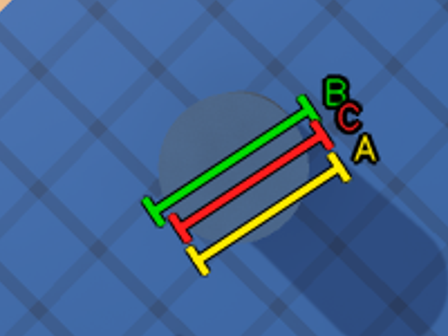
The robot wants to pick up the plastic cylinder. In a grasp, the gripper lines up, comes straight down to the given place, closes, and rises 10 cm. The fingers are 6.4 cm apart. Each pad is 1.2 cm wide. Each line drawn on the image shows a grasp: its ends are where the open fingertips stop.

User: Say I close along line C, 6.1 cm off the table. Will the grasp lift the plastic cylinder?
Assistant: Yes.
